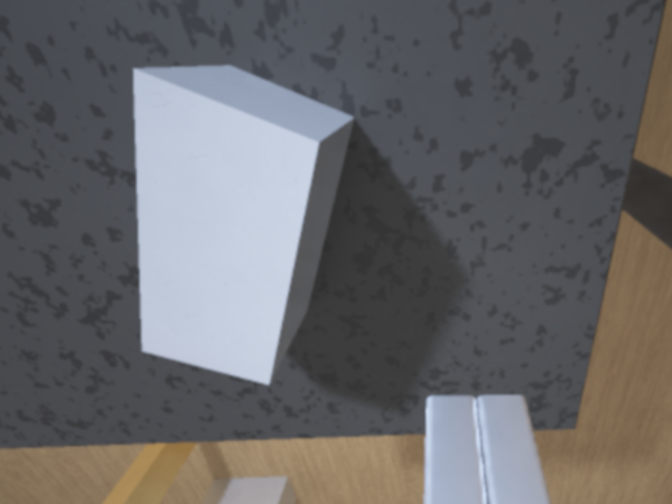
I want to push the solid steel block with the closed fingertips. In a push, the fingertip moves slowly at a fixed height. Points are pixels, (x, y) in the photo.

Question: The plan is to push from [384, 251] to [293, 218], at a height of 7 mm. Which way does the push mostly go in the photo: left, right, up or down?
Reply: left

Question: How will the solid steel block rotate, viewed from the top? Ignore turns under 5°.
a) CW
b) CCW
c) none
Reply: c
